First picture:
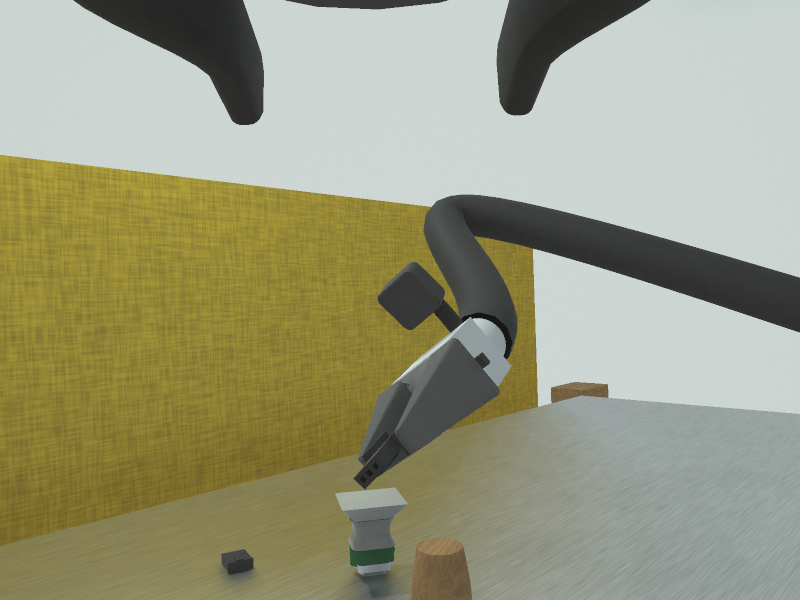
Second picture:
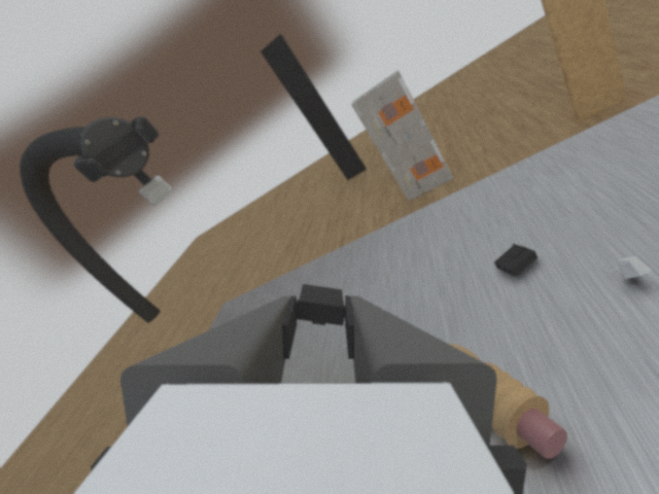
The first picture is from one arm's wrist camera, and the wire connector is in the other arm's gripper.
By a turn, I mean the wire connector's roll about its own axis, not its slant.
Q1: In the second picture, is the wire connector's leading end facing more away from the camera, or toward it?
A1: Away
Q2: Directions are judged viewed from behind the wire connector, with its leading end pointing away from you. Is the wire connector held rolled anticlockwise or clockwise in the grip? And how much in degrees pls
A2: 9° clockwise
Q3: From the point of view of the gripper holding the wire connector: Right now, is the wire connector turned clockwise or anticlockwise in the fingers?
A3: Clockwise
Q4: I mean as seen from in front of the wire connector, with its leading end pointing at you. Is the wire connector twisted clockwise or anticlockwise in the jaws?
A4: Anticlockwise
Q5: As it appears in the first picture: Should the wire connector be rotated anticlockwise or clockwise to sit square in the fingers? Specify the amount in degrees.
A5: 9° clockwise
